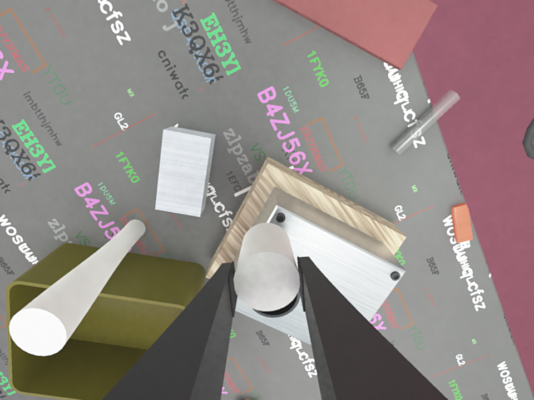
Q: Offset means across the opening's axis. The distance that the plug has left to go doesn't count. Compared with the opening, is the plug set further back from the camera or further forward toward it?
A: Further forward

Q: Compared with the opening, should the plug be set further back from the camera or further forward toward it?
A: Further back

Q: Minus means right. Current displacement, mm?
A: 3.3 mm
